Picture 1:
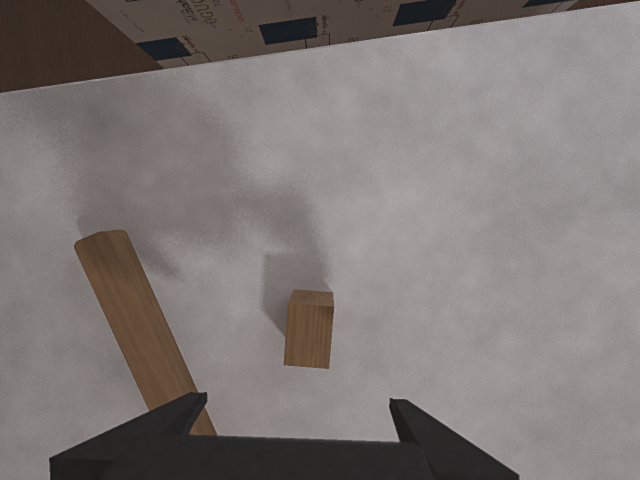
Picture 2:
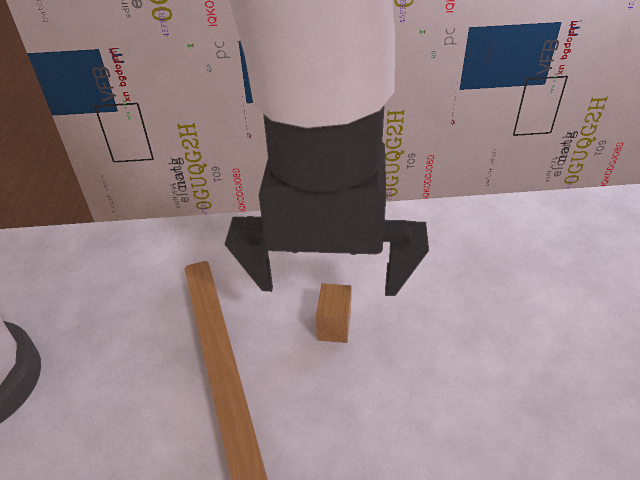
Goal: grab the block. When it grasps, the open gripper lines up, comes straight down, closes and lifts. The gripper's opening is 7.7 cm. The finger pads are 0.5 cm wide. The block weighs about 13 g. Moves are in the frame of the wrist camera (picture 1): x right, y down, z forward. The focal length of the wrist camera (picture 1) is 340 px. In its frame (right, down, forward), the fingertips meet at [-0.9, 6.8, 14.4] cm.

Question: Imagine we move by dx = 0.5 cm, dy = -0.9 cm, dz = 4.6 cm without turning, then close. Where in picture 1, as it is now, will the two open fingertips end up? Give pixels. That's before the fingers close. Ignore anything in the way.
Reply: [242, 342] and [380, 346]

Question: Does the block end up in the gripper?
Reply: Yes.

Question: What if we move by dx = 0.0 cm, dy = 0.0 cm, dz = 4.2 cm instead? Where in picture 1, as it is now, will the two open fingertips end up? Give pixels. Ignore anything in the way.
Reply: [232, 361] and [373, 366]

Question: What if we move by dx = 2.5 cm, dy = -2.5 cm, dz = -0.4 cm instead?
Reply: [264, 341] and [452, 347]
